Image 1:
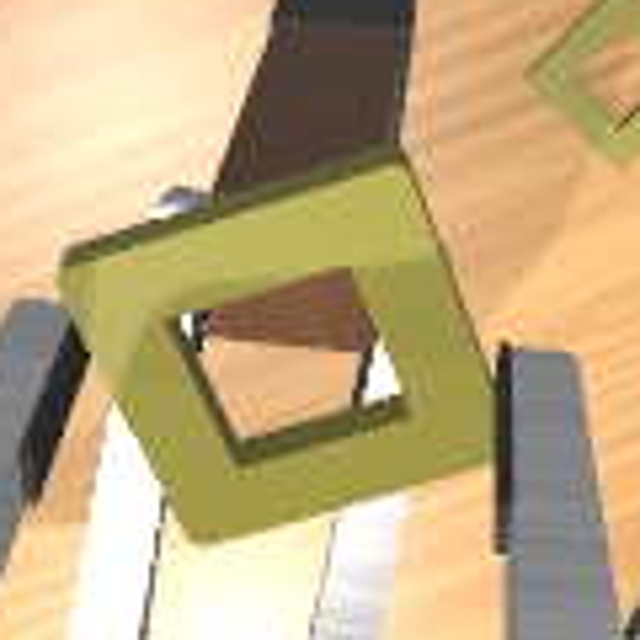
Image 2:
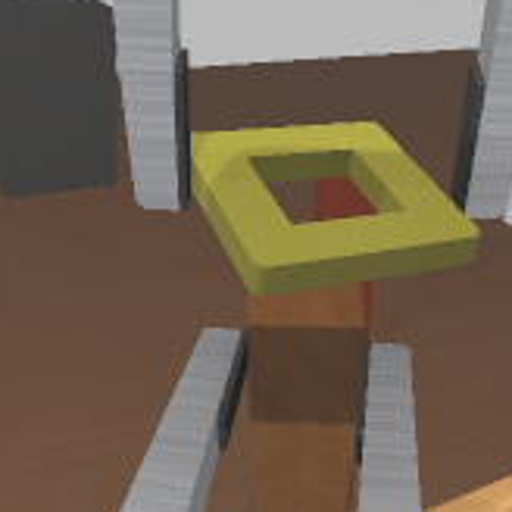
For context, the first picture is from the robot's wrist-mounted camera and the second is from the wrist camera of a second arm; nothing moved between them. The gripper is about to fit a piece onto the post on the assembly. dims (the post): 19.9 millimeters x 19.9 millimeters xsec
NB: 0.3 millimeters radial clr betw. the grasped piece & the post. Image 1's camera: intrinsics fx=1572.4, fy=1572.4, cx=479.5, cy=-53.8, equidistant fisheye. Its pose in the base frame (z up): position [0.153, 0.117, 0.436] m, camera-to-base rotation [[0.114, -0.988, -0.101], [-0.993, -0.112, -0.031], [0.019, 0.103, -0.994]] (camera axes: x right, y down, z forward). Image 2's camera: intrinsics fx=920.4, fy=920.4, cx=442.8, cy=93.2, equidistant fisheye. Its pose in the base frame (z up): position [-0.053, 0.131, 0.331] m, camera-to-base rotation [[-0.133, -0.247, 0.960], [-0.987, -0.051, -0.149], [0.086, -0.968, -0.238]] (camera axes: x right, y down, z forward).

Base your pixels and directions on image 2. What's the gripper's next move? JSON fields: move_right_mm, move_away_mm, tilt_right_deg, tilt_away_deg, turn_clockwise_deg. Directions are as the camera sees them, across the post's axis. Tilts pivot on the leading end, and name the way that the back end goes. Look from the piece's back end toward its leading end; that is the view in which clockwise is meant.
{"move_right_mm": -1.9, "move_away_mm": -0.6, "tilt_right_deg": -6, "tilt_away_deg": 0, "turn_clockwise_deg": 23}

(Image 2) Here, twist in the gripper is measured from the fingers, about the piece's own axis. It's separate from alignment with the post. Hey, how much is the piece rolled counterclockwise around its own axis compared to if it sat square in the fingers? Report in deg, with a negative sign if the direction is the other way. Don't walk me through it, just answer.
23
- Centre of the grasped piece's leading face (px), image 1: [291, 343]
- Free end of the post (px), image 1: [290, 275]
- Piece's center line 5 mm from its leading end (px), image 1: [290, 368]
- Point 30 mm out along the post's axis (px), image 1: [258, 414]
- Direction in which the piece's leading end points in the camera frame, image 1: [-0.10, -0.30, 0.95]
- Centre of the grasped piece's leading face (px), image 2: [319, 212]
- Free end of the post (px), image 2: [305, 290]
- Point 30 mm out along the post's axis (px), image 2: [312, 141]
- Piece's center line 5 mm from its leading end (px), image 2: [324, 186]
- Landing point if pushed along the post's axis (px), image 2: [316, 289]
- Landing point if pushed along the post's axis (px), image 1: [306, 273]
